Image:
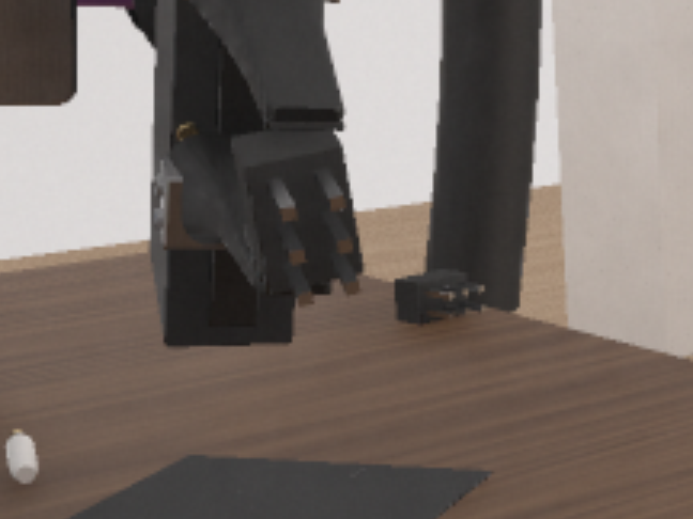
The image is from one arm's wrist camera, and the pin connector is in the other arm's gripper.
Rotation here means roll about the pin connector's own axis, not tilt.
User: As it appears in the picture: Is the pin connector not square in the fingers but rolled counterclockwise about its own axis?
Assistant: Yes

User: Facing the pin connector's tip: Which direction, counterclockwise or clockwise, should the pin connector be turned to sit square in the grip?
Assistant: Clockwise

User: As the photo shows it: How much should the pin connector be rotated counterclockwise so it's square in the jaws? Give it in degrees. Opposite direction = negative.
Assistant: -13
